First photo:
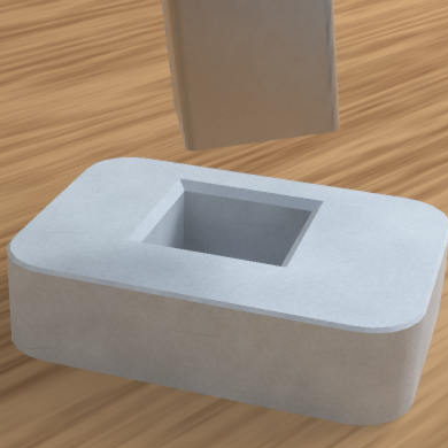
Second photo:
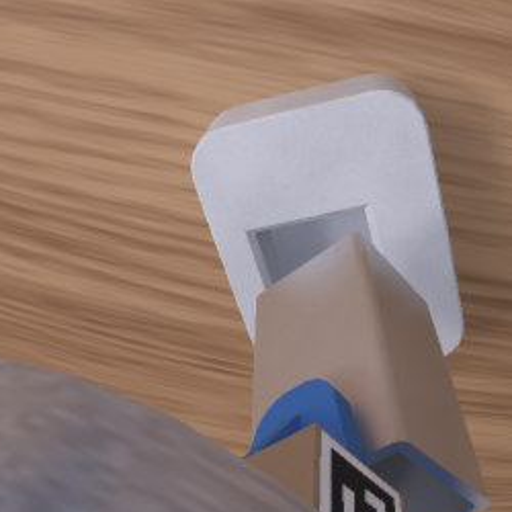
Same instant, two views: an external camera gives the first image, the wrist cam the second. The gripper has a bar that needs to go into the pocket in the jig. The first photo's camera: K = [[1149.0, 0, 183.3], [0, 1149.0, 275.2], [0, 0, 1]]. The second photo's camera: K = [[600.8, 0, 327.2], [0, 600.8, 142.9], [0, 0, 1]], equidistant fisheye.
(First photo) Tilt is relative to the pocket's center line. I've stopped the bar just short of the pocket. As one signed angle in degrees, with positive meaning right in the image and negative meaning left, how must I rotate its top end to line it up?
8°

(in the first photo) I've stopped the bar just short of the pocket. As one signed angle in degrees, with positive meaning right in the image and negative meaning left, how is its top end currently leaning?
-8°

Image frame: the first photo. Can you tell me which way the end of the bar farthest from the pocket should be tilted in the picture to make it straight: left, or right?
Right

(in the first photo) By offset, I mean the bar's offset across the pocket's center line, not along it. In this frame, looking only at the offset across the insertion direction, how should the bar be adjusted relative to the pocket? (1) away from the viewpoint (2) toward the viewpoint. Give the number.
1

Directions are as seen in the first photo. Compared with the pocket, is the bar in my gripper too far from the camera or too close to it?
It's too close to the camera.

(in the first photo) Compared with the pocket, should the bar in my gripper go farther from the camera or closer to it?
It should go farther from the camera.

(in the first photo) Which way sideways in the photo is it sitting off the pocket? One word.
right

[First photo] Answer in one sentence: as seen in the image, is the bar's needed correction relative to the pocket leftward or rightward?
Its needed correction is leftward.

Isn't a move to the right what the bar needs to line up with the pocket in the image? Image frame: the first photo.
No

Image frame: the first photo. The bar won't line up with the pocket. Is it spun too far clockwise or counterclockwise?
It's spun 24° too far counterclockwise.

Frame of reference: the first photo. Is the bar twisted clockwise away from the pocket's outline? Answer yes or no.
No

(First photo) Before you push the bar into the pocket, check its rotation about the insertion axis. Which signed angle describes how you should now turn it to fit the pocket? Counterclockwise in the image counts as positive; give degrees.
-24°
